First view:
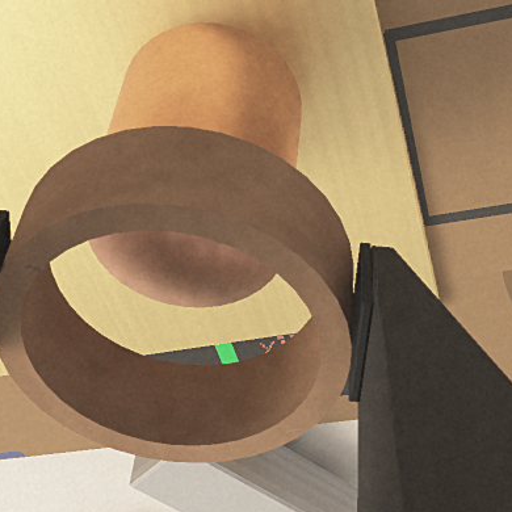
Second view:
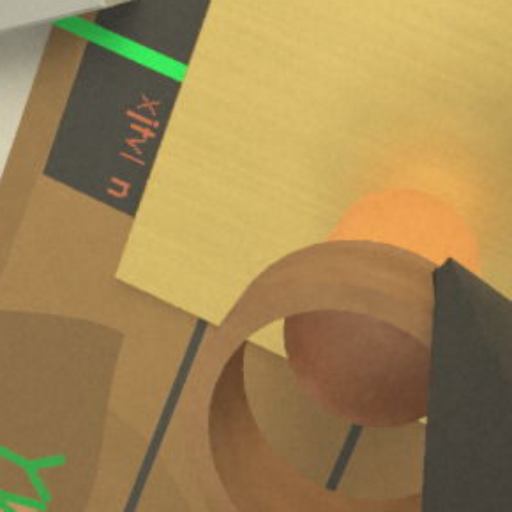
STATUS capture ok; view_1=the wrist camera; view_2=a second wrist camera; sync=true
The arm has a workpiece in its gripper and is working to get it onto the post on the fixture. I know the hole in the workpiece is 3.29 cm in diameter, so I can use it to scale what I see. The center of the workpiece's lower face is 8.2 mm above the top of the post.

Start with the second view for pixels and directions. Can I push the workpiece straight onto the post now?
Yes. It's lined up and straight, so slide it straight on.
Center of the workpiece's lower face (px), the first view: (186, 268)
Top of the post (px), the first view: (186, 232)
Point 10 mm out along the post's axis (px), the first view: (175, 286)
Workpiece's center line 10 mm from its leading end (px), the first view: (175, 326)
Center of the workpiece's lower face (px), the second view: (363, 382)
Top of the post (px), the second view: (372, 340)
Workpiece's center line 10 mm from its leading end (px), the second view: (347, 426)
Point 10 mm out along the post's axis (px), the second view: (357, 377)
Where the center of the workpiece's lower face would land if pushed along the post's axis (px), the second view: (374, 352)
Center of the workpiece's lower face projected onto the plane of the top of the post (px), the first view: (194, 224)
